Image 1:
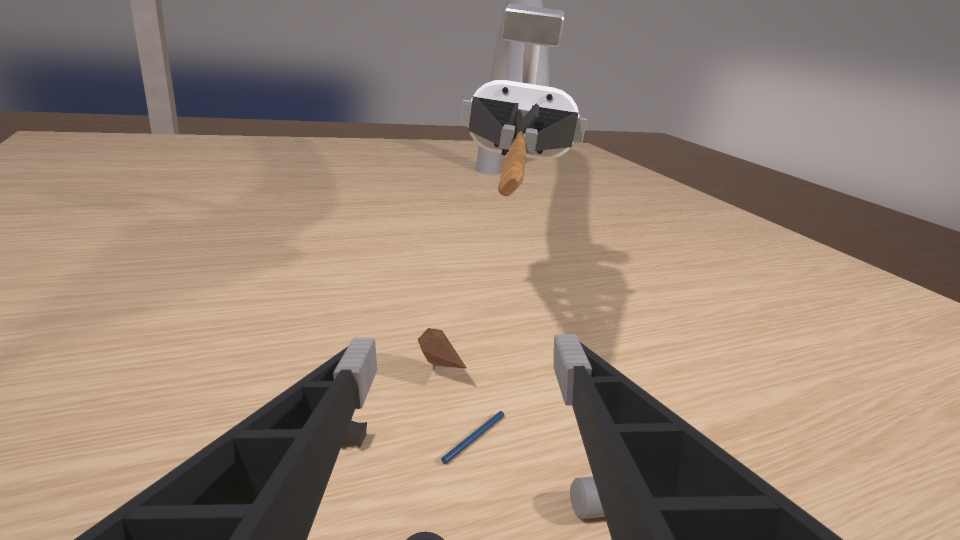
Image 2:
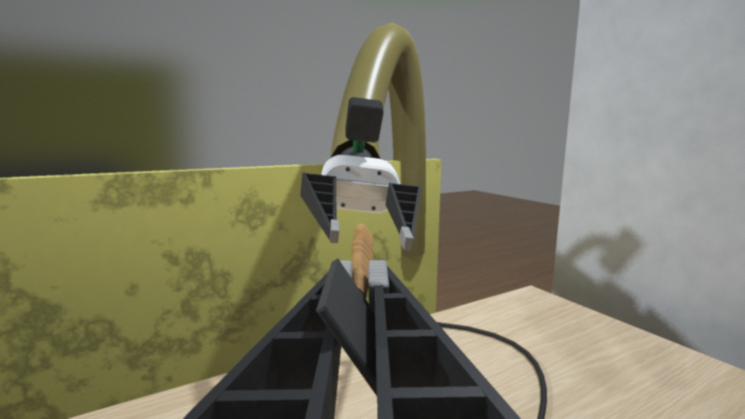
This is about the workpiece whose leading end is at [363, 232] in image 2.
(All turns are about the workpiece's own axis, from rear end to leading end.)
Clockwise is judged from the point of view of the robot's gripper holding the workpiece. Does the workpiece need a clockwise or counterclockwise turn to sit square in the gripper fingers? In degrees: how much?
Clockwise, 32°
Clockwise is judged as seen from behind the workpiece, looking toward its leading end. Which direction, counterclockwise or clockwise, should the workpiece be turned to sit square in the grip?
Clockwise
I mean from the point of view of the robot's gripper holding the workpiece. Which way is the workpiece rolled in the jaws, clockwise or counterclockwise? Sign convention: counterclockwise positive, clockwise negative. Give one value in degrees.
32
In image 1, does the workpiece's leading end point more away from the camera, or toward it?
Toward
